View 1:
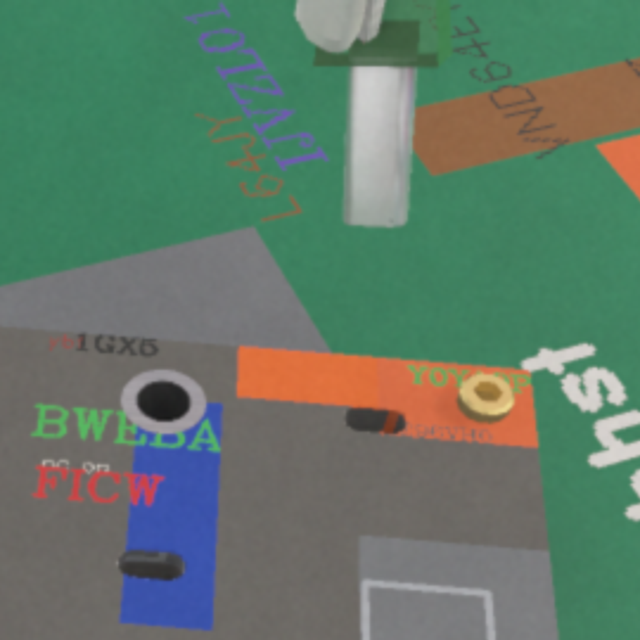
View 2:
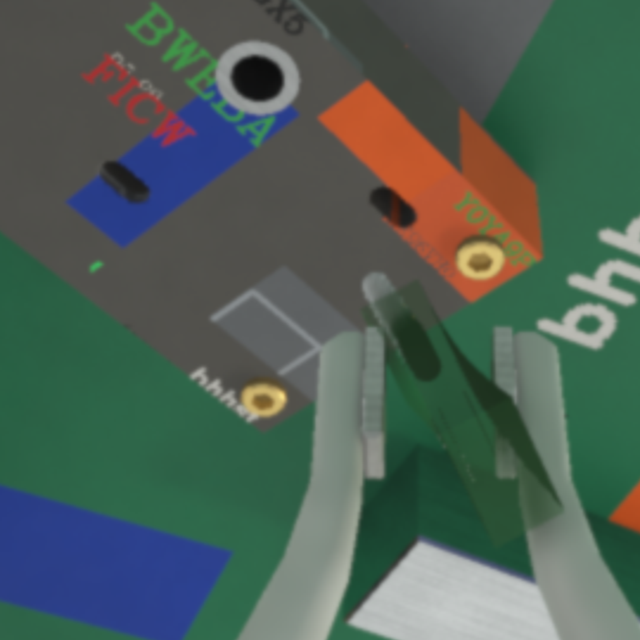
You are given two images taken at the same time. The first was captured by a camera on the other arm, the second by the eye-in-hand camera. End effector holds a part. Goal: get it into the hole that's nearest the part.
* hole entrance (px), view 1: (375, 419)
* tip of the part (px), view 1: (374, 222)
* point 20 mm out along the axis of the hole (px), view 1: (419, 276)
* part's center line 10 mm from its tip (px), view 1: (380, 109)
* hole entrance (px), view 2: (393, 208)
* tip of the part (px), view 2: (381, 297)
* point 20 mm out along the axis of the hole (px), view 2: (390, 318)
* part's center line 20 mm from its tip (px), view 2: (427, 363)
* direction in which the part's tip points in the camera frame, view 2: [-0.23, -0.36, 0.90]
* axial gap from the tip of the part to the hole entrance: 23 mm
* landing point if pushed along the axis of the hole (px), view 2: (385, 168)
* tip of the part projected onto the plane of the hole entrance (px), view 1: (329, 394)
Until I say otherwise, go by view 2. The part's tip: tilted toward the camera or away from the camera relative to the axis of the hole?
away
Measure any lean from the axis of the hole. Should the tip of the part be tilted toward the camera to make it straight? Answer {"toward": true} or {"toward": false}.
{"toward": true}
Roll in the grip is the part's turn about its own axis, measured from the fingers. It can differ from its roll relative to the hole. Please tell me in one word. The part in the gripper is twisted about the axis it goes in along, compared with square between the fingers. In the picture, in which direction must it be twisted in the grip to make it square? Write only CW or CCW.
CW
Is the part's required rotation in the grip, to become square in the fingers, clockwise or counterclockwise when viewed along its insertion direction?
Clockwise
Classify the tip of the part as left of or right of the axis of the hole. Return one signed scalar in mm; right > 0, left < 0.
-1
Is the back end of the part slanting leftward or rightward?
It slants rightward.
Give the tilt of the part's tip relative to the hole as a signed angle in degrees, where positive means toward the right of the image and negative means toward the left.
-13°
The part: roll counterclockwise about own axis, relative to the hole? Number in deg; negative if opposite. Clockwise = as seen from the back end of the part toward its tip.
-18
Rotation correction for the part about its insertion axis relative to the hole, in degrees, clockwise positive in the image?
-18
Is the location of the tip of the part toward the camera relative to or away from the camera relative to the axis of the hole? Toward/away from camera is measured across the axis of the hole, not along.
toward
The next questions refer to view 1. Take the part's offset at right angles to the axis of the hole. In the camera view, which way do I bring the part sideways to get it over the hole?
To the right
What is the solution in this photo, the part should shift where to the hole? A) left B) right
B
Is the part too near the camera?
No
